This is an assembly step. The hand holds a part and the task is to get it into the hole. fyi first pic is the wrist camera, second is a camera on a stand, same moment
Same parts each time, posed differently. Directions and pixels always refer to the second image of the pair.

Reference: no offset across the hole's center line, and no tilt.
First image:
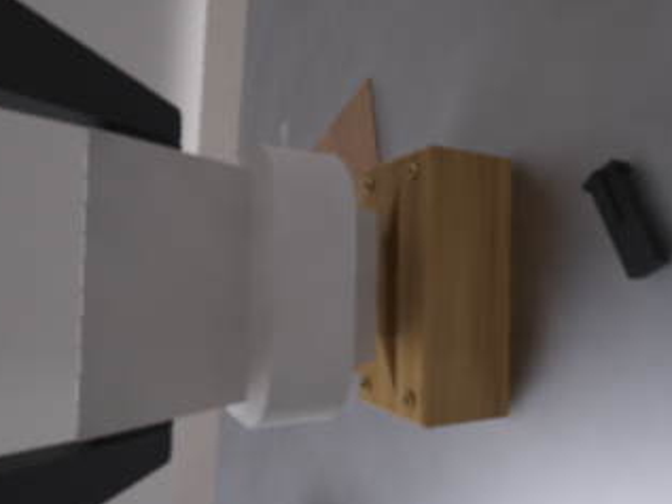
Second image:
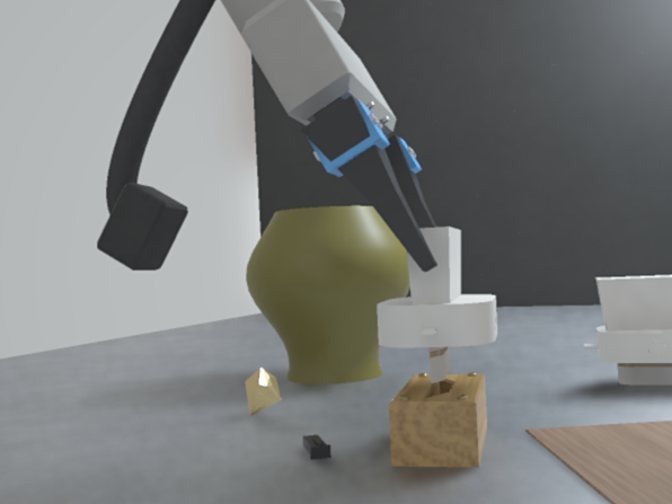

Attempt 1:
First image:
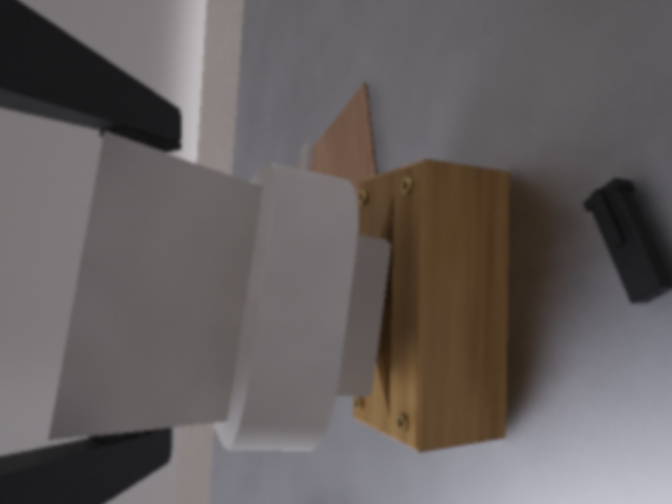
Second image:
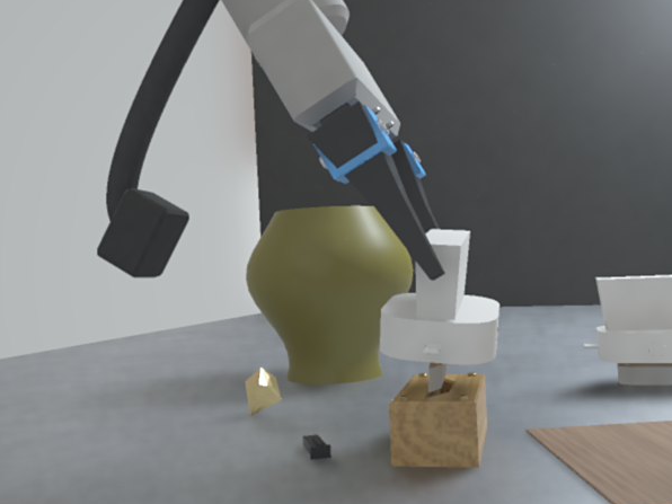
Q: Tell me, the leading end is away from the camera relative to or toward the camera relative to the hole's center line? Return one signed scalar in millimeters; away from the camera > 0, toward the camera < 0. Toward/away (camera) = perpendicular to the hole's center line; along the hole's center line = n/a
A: 4
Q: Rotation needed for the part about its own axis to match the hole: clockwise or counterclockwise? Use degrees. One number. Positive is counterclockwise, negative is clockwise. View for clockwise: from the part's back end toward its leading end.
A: 0
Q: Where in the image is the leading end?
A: (438, 380)
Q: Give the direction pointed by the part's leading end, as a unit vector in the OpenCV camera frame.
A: [-0.03, 0.99, 0.15]
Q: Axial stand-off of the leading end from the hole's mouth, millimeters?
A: 2 mm

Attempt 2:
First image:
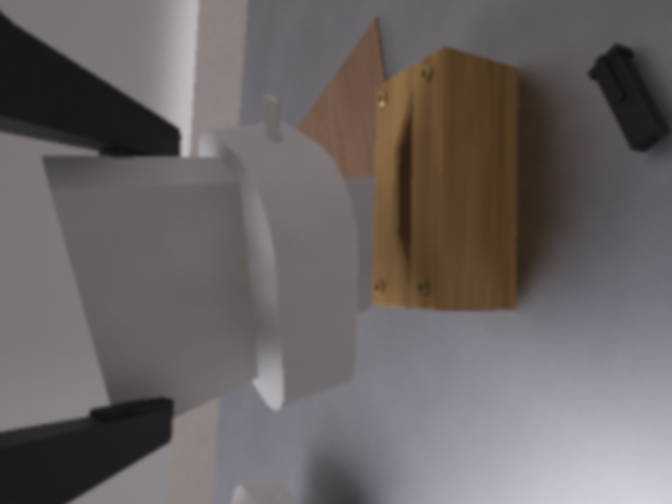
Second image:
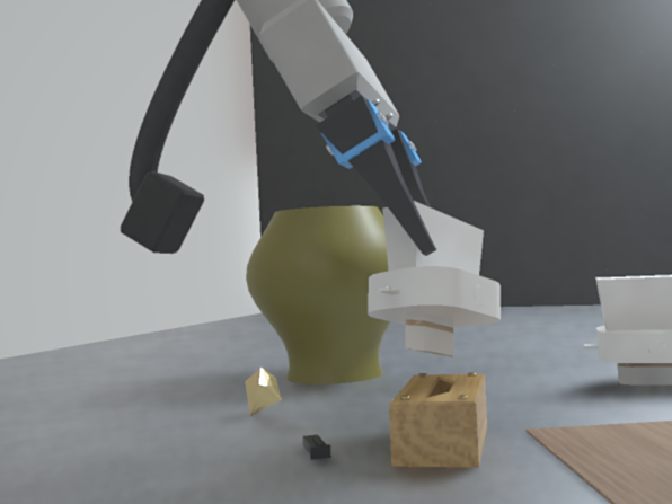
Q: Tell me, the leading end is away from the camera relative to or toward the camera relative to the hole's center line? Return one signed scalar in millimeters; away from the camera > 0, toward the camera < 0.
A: 16
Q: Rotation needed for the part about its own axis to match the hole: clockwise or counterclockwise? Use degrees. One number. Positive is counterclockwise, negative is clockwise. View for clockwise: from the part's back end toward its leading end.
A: 29
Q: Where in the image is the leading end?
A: (434, 353)
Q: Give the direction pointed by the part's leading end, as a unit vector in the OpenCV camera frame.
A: [-0.03, 0.97, -0.24]
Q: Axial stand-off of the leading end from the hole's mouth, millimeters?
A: 12 mm
